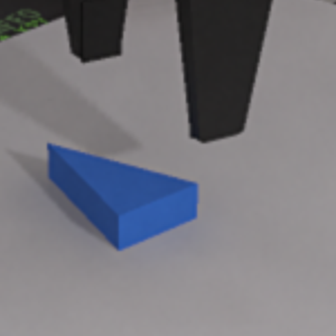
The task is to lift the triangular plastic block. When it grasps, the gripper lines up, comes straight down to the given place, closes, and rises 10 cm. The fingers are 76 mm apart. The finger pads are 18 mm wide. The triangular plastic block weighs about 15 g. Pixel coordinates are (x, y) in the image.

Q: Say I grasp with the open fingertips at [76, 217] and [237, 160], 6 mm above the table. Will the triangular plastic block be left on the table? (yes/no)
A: no
